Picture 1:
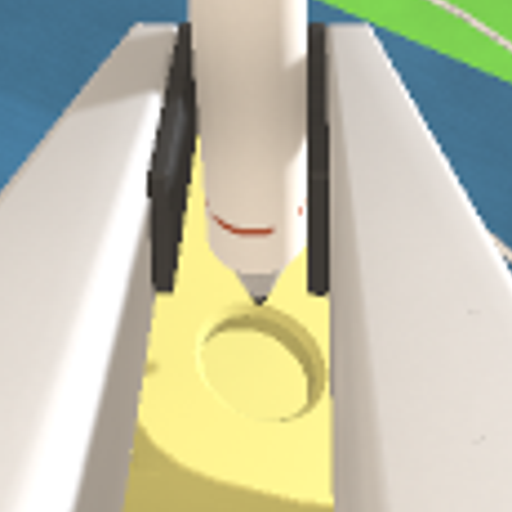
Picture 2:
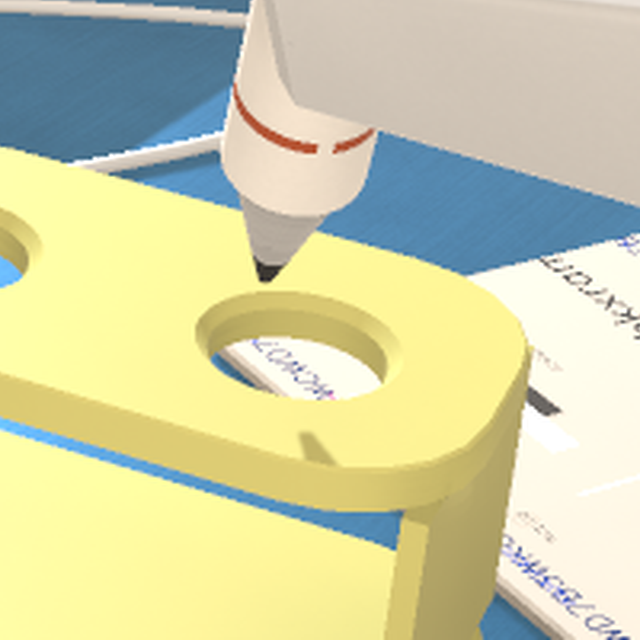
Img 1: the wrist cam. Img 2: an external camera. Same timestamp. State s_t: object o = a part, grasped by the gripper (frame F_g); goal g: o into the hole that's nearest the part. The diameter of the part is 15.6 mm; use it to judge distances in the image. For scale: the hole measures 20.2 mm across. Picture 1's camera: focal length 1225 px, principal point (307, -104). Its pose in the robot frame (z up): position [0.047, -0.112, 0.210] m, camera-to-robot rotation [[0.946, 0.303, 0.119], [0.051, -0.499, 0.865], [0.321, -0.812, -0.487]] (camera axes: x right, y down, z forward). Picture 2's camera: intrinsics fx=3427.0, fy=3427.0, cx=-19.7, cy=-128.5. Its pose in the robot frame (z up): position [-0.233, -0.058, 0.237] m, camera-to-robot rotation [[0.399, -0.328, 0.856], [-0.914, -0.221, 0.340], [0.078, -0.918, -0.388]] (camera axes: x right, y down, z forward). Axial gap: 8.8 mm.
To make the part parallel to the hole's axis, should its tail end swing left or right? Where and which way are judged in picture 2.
Left

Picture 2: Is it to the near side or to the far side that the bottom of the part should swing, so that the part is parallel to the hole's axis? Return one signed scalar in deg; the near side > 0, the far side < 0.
+20

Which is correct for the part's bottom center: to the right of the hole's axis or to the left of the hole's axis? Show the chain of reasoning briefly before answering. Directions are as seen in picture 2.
Bottom at (265, 278), hole at (299, 343)
Gap along the axis ≈ 8.8 mm
Pushed straight in, it lands at (256, 348)
Its miss has a component of 41.9 px left
Scale that way ≈ 9.13 px/mm
Offset = 41.9 / 9.13 = 4.6 mm
Answer: Left

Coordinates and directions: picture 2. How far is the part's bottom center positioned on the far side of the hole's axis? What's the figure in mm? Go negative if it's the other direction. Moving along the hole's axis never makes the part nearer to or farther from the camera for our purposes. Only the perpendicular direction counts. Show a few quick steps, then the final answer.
Picture 2: bottom at (265, 278), hole at (299, 343)
Picture 1: bottom at (259, 301), hole at (261, 359)
Let g be the gap along the axis, d the offset away from picture 2's camera, and s the offset to the right in picture 2
s ≈ -4.6 mm
In picture 2 it looks 6.5 mm out along the axis: 0.87 g + 0.5 d = 6.5
In picture 1 it looks -4.4 mm across the axis (right is positive): 0.85 d + 0.52 s = -4.4
Solving: g = 8.8 mm, d = -2.4 mm
Answer: -2.4
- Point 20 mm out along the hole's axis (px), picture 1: (299, 280)
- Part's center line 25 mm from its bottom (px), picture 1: (256, 208)
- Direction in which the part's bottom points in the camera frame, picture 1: [0.00, 0.77, 0.63]
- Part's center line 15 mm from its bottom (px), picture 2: (286, 187)
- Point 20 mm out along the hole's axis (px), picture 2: (320, 183)
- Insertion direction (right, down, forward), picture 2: [-0.08, 0.92, 0.39]
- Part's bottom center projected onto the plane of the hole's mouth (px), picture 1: (244, 336)

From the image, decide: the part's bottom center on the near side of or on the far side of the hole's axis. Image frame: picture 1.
Far side

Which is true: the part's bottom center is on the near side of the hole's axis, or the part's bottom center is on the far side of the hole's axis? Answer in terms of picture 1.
Far side

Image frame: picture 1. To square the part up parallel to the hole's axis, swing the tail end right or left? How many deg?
15° right

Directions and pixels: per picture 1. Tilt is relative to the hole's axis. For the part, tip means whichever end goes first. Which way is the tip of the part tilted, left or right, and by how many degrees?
Right, 15 degrees

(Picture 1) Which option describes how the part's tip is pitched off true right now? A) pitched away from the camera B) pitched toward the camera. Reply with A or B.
A

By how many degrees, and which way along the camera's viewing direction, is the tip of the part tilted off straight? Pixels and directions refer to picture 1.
14° away from the camera
